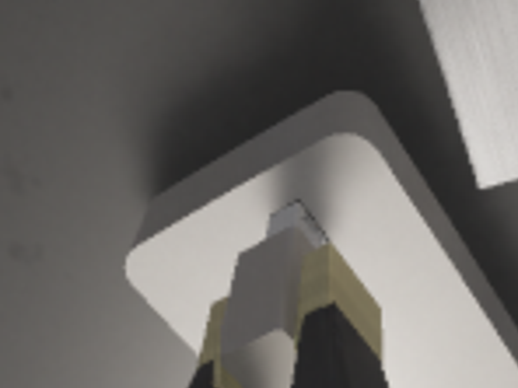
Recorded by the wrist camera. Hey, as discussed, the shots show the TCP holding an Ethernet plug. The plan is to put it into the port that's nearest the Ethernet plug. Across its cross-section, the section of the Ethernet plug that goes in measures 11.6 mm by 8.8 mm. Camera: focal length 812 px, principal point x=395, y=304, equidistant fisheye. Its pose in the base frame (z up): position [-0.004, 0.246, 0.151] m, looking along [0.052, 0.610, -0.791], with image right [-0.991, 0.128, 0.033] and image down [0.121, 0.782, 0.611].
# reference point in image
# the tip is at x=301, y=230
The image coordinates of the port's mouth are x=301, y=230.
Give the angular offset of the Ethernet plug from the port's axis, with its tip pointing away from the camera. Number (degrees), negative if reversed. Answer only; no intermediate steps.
0

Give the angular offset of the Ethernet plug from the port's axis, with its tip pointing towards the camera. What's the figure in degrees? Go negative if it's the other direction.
0

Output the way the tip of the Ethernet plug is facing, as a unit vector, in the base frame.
[-0.01, 0.01, -1.00]

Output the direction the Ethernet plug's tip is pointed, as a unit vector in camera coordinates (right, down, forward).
[-0.02, -0.61, 0.80]

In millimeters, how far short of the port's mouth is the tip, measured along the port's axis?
0 mm

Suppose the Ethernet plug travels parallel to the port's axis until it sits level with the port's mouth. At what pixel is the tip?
x=301, y=229

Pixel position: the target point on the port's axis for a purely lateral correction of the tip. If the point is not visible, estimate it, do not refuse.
x=301, y=230

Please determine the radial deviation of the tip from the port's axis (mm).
0 mm
